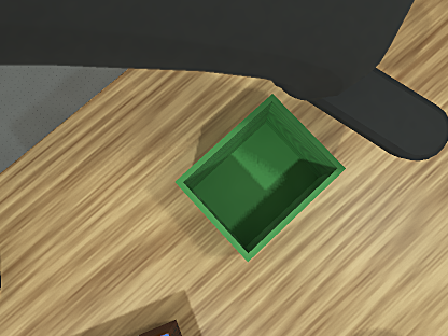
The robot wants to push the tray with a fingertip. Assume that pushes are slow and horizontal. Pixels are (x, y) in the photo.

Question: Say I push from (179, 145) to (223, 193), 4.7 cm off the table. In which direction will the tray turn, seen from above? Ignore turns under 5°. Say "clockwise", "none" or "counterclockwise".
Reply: counterclockwise
